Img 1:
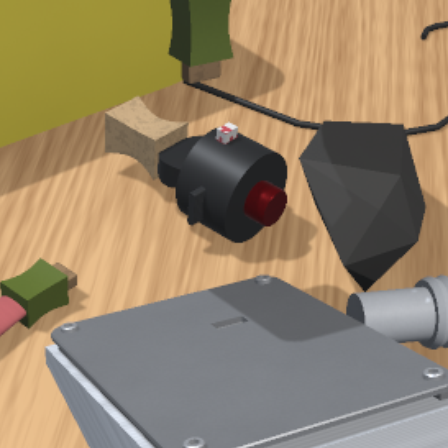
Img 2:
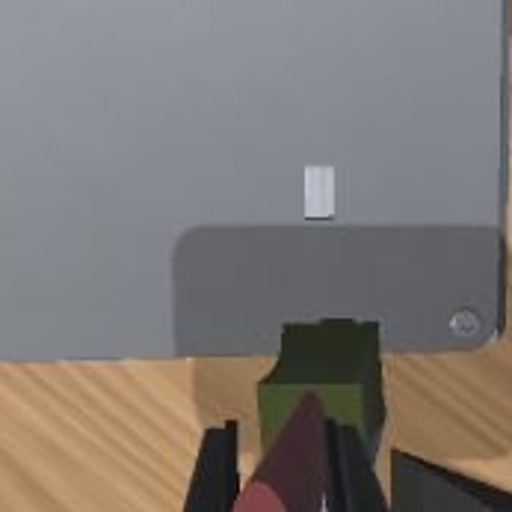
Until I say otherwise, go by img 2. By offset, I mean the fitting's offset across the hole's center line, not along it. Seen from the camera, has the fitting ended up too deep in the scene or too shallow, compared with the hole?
Too shallow
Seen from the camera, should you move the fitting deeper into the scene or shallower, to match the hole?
Deeper
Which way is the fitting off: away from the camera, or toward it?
toward
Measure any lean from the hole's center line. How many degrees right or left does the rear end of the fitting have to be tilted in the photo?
11° right.
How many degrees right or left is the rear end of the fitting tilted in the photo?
11° left.
